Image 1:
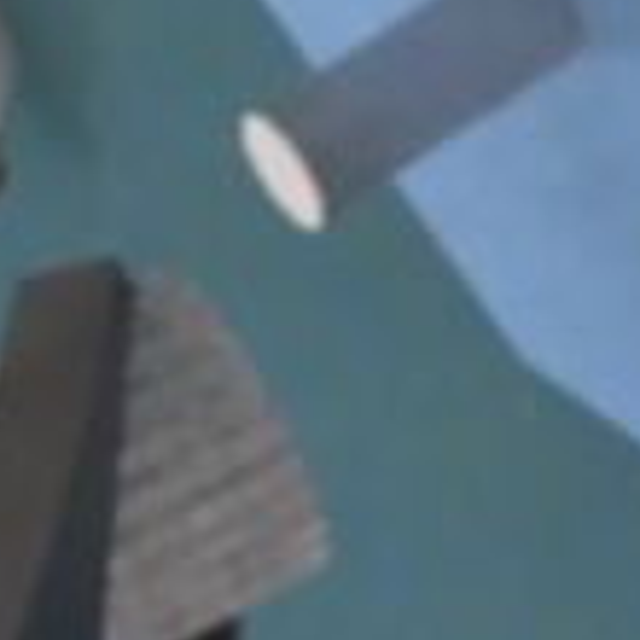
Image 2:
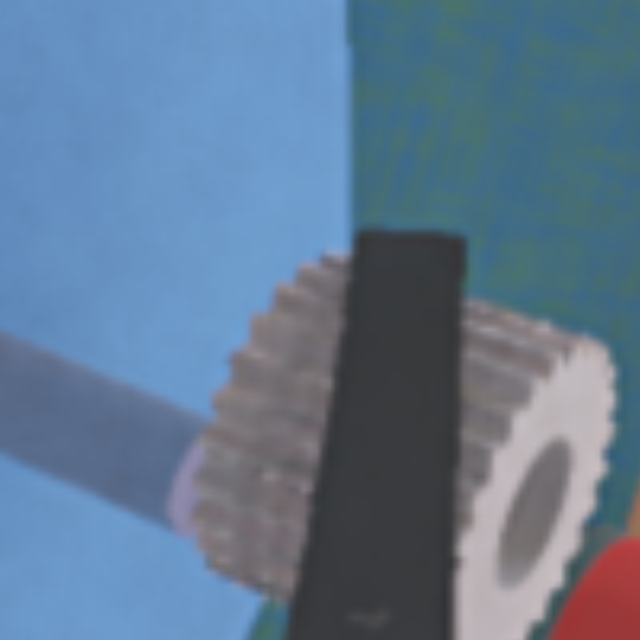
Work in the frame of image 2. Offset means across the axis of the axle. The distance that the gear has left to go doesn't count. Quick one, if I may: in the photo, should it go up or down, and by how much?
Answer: Down, 7.0 mm

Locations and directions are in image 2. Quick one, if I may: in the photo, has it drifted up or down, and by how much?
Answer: Up, 7.0 mm

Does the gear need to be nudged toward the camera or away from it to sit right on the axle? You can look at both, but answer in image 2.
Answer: Away from it

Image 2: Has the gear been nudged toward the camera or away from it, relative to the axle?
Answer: Toward it

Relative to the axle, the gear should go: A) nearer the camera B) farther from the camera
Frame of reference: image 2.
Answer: B

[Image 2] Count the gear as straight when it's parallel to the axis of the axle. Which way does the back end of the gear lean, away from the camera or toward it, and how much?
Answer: Away from the camera, 6 degrees.
